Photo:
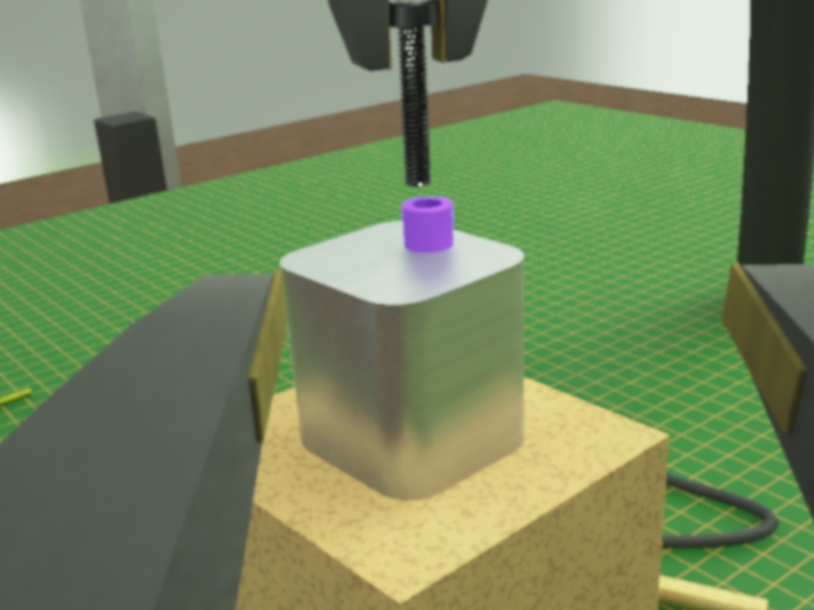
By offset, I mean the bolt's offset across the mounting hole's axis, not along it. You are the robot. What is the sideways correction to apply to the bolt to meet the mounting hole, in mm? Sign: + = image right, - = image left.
+2.3 mm
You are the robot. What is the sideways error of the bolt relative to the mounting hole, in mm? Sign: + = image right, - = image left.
-2.3 mm
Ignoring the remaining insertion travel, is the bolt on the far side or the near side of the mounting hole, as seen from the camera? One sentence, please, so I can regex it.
It is on the near side.
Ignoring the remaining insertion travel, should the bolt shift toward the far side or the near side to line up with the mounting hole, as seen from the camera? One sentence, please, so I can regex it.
It should shift toward the far side.
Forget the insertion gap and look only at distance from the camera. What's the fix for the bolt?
Move it away from the camera.
